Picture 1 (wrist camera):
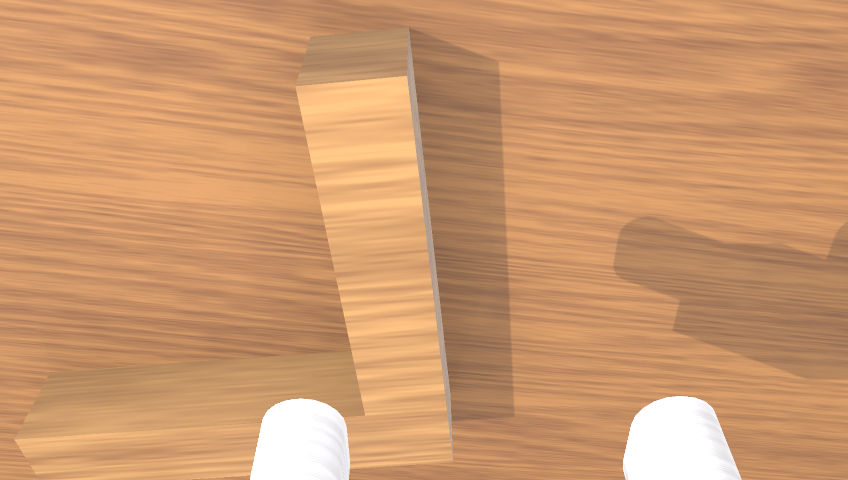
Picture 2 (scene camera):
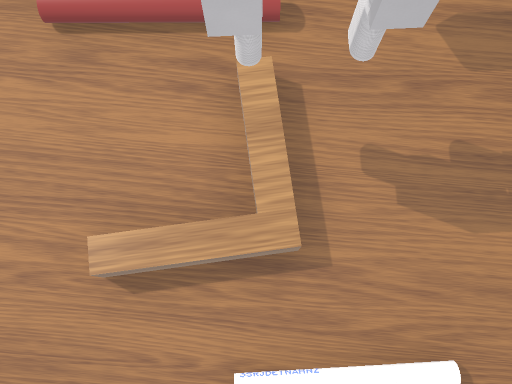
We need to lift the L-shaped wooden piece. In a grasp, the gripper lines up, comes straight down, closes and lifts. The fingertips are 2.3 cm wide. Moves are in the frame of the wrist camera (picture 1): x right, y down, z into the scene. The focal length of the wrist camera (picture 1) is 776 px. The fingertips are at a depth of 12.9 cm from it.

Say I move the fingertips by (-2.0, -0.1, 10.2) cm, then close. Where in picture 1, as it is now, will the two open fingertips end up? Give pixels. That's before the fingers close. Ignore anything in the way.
(315, 349) and (470, 348)

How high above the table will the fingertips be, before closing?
1.8 cm

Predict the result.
It slips out of the fingers as they lift.

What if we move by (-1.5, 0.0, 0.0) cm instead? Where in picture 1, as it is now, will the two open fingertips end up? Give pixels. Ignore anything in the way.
(255, 443) and (532, 441)

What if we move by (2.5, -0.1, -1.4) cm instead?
(510, 463) and (822, 461)
